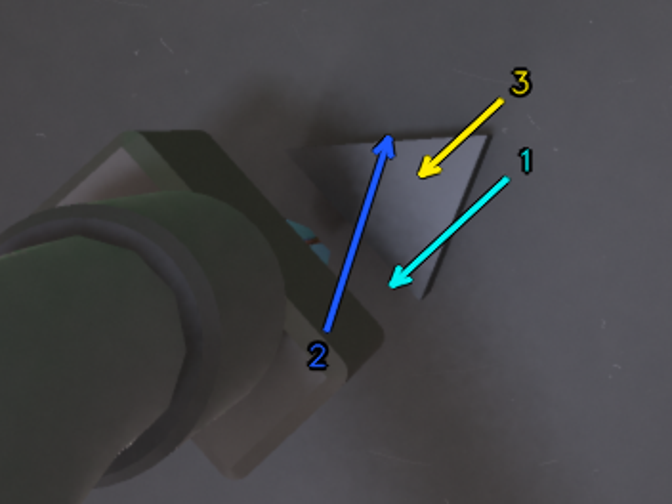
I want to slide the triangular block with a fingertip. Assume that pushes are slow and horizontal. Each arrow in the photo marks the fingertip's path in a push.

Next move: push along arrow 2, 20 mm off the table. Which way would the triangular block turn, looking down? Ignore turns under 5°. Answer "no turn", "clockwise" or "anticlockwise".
clockwise
